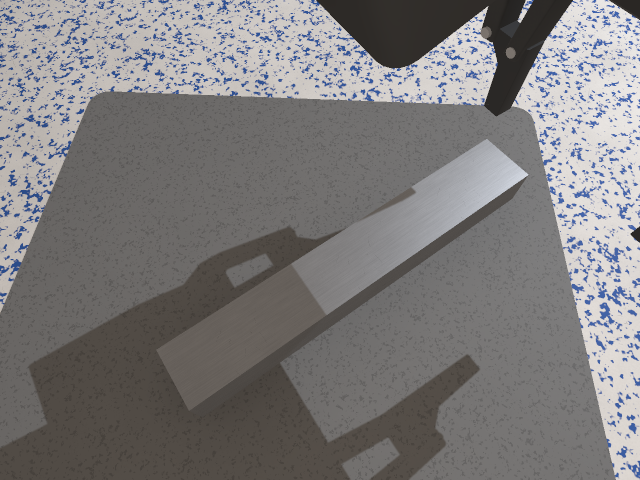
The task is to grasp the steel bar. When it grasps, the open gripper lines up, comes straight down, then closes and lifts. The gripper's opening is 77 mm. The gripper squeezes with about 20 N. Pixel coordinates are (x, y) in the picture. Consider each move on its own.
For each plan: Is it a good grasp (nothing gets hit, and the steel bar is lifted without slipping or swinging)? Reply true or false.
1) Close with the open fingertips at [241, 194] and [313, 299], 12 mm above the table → false
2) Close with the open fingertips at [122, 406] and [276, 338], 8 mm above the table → false
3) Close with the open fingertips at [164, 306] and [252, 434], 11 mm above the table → false
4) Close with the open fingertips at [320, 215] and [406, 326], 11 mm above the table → true
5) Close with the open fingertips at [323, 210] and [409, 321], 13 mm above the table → true
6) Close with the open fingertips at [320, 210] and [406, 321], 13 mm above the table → true
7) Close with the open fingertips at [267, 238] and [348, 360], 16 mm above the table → false
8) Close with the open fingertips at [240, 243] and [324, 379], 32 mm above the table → false
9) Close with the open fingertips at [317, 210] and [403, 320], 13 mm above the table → true
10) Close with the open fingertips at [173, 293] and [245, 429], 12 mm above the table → false
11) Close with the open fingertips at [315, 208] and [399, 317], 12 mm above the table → true
